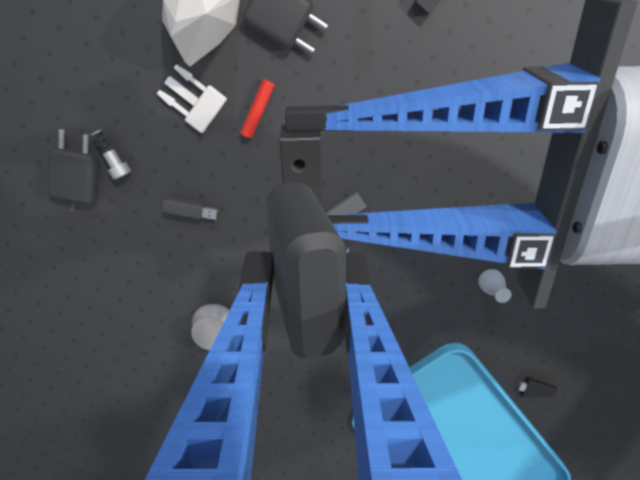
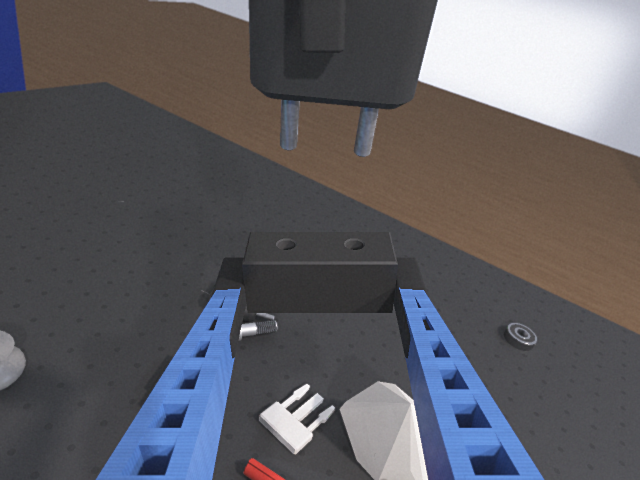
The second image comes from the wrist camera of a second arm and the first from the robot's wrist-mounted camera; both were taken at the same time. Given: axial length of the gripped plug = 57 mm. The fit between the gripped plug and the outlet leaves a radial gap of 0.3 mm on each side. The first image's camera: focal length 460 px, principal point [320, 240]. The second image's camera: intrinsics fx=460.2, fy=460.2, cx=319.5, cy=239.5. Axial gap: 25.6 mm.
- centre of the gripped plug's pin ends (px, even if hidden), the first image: [283, 216]
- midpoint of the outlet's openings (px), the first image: [299, 187]
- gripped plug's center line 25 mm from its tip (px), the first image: [296, 248]
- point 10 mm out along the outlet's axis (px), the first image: [299, 198]
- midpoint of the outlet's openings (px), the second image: [320, 244]
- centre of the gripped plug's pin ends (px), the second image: [325, 149]
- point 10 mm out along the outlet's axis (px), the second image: [320, 212]
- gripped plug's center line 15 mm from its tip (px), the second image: [331, 96]
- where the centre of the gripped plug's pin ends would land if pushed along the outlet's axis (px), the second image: [324, 234]
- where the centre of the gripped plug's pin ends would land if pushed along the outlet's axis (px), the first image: [286, 185]

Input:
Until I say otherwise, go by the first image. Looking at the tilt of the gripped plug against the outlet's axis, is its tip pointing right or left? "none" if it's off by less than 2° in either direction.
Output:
left

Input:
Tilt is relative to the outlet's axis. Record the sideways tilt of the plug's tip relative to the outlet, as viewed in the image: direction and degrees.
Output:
Left, 11°

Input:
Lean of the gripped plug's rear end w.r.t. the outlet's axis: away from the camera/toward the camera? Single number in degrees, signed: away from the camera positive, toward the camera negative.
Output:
-7

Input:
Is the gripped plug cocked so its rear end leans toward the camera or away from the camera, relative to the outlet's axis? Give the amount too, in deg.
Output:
7° toward

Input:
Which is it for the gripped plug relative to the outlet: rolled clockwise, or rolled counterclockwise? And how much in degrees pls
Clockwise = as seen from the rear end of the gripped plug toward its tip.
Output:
1° clockwise

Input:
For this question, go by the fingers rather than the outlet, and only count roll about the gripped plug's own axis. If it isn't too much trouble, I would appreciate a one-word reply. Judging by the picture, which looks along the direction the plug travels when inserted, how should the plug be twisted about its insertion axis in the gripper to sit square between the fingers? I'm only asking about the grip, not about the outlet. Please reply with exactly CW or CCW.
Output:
CW

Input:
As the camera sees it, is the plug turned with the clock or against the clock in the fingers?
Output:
against
